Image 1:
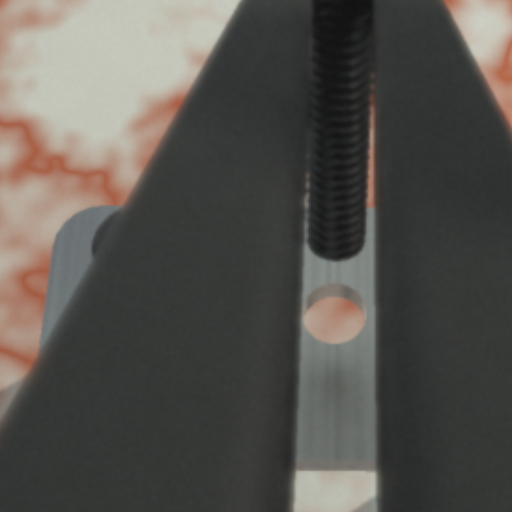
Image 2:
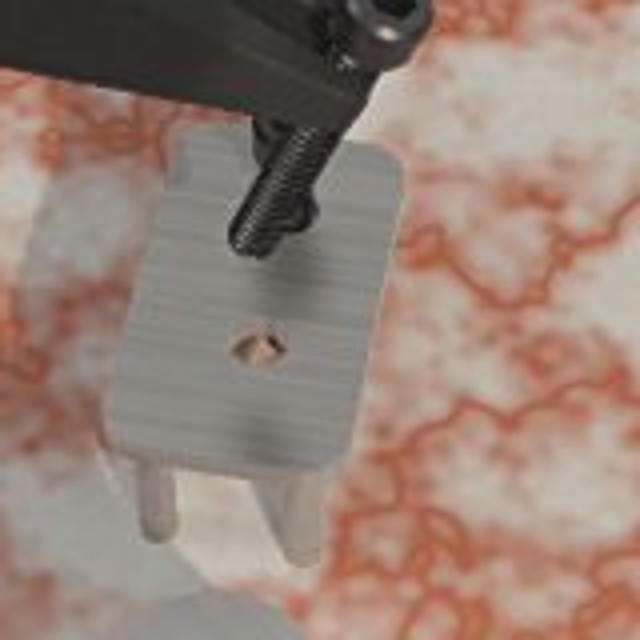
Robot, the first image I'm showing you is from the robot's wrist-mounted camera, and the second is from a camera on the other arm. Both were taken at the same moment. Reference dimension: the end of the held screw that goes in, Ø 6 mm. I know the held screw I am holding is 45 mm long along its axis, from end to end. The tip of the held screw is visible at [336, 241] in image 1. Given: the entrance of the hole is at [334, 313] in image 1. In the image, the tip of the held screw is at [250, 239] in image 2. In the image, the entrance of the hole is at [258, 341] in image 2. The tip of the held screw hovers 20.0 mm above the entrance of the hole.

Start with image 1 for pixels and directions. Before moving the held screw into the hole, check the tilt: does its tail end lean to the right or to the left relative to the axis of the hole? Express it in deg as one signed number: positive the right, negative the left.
1
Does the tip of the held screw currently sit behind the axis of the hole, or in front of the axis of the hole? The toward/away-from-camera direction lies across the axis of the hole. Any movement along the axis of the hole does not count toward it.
in front
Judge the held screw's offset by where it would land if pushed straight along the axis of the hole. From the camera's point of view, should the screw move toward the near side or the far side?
Toward the far side.
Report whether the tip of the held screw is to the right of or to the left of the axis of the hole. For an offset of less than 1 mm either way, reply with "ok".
ok
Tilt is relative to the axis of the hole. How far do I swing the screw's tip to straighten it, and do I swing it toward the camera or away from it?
19°, away from the camera
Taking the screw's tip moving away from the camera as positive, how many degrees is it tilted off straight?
-19°
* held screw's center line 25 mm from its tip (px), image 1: [341, 42]
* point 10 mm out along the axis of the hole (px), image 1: [334, 276]
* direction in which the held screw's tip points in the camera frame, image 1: [-0.02, 0.80, 0.60]
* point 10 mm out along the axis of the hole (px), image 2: [258, 291]
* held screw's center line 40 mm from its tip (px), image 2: [374, 30]
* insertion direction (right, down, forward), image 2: [0.04, 0.55, 0.84]
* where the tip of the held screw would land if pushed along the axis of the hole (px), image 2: [252, 340]
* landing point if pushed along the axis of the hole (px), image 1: [335, 319]
